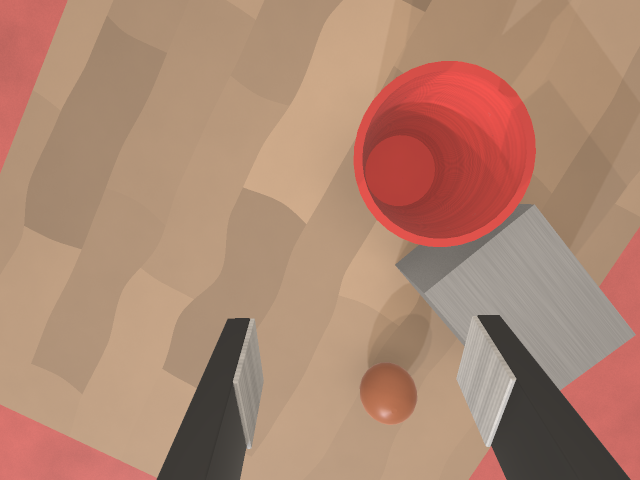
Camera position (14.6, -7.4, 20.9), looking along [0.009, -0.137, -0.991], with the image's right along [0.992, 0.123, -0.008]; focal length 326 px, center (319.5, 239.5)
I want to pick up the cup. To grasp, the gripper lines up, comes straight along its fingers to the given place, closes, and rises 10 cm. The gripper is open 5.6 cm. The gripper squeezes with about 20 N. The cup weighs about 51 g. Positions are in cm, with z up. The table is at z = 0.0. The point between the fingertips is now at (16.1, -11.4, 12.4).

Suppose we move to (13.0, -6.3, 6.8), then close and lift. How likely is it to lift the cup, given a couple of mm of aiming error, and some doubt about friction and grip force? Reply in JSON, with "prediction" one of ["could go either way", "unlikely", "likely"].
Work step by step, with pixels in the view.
Open fingertips: (224, 165) and (356, 163)
Their height above the table: 6.8 cm
Way in: a finger hits the cup at (373, 201).
Answer: {"prediction": "unlikely"}

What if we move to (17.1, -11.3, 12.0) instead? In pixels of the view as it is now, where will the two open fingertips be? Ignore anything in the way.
(297, 344) and (492, 342)

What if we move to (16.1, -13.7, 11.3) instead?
(259, 402) and (435, 400)
